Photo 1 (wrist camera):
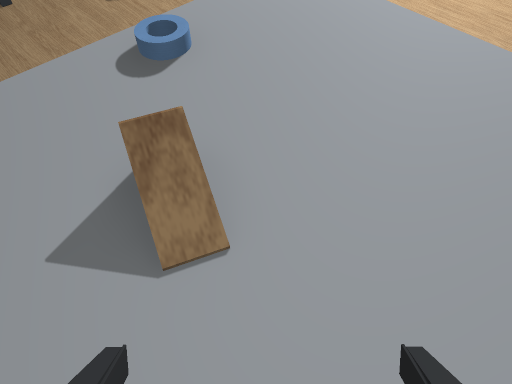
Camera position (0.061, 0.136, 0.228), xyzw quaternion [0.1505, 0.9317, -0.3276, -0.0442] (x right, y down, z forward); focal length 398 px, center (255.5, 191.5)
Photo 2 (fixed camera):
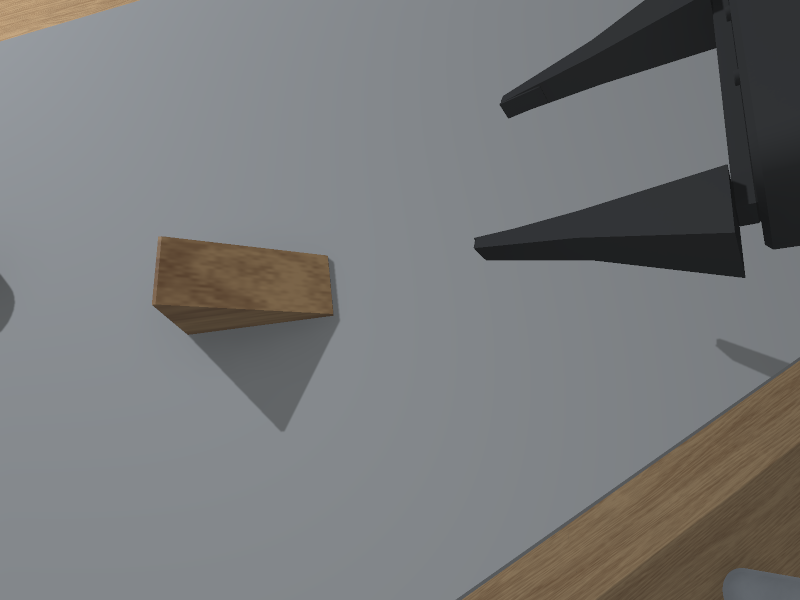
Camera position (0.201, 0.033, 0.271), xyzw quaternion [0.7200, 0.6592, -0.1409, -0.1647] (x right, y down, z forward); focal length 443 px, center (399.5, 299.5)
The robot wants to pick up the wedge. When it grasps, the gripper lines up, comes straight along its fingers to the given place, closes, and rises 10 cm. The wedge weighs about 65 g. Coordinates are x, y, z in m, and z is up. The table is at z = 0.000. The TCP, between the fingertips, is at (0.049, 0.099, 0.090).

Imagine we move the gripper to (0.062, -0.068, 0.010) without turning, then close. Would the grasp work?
Yes.

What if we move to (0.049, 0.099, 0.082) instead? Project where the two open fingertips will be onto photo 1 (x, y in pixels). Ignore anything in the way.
(133, 365) and (393, 365)

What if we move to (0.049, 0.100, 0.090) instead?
(128, 364) and (402, 364)
